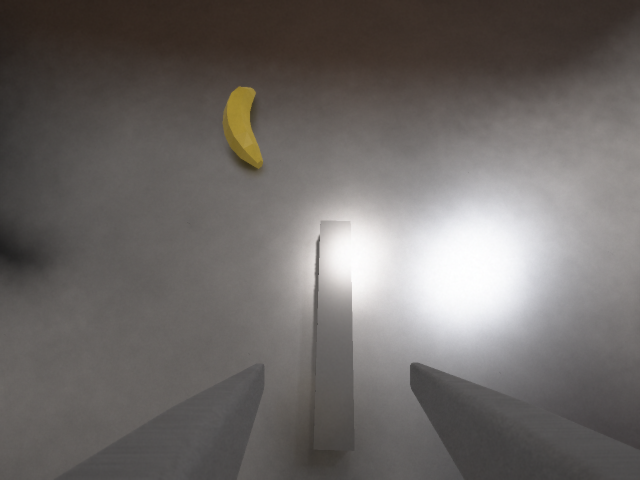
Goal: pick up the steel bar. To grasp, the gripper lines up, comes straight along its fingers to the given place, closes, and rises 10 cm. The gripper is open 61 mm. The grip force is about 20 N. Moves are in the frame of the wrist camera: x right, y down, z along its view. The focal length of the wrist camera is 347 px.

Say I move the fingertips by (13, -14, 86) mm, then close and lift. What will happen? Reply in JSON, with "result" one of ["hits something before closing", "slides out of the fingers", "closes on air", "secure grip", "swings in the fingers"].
{"result": "closes on air"}

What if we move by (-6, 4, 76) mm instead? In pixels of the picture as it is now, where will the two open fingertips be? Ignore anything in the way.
(274, 335) and (369, 335)

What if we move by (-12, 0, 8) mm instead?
(240, 369) and (379, 368)
